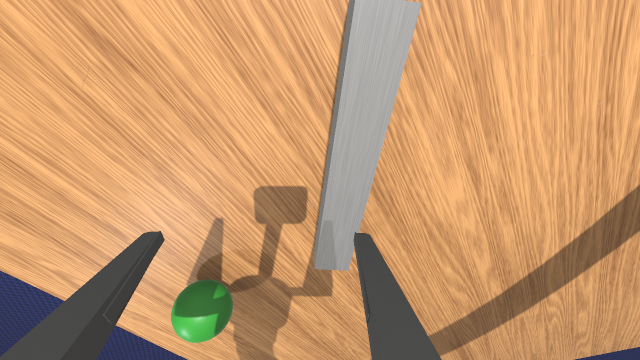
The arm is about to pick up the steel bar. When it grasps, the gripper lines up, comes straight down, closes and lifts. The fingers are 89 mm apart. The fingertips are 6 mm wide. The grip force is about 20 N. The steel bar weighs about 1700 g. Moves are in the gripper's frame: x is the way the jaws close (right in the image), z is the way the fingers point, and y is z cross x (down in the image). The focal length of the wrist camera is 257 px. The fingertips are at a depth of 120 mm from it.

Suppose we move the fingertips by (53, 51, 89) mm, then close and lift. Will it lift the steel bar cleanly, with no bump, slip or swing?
No

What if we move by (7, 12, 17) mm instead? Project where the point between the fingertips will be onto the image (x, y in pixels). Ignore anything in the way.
(280, 228)

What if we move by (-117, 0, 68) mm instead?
(102, 159)
